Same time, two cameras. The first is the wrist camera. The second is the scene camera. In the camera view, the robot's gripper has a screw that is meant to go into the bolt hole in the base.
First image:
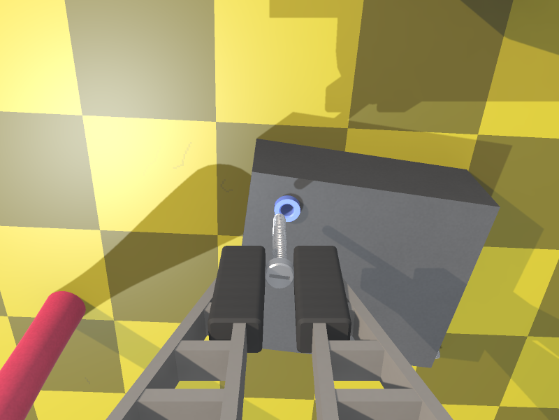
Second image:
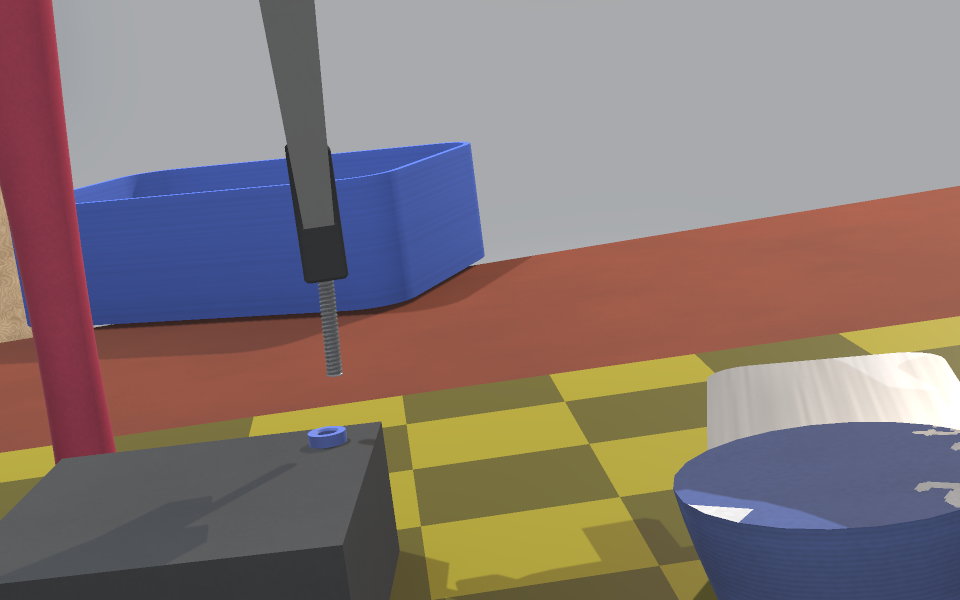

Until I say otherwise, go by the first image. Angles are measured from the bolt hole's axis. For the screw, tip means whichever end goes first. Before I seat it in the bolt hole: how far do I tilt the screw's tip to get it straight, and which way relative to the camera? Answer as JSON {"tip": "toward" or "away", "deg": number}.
{"tip": "toward", "deg": 3}

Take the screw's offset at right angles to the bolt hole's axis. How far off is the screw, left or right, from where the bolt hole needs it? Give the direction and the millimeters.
1.9 mm left

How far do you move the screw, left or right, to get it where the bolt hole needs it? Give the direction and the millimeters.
1.9 mm right

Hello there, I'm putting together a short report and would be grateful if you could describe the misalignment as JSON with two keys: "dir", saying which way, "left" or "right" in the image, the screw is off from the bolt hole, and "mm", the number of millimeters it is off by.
{"dir": "left", "mm": 1.9}

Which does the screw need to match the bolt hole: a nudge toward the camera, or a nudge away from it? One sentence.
It needs a nudge away from the camera.
